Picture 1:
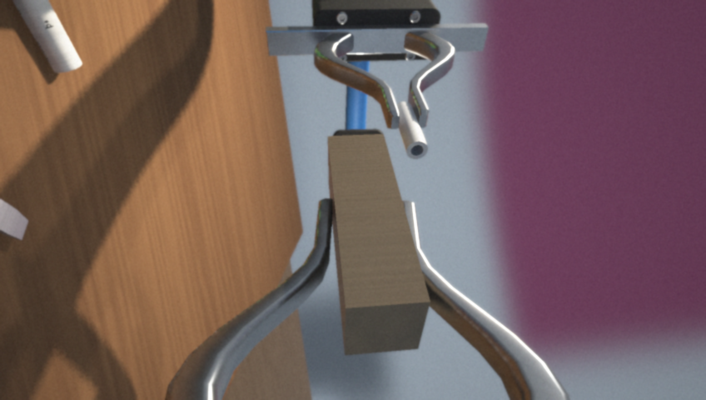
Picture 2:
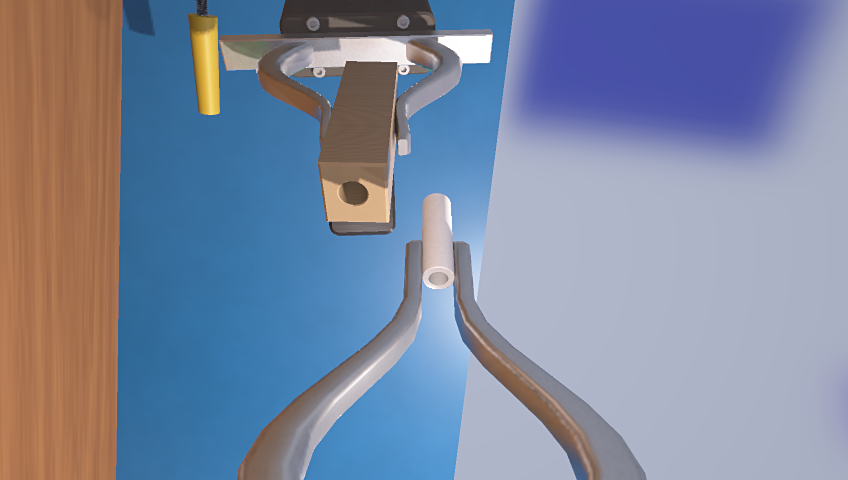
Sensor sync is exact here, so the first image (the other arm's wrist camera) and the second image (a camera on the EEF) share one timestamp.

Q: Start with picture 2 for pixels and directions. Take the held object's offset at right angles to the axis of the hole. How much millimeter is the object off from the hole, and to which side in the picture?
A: 21 mm to the right
